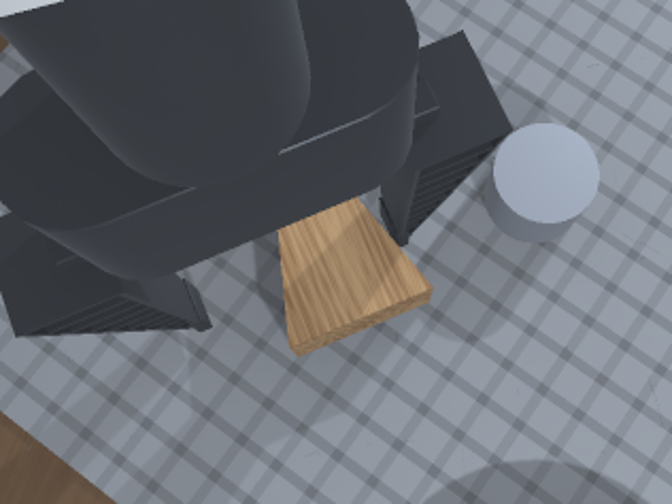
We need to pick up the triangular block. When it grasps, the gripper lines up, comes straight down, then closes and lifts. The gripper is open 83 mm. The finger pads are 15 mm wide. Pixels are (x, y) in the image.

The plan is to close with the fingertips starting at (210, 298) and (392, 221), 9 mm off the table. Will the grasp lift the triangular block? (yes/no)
yes
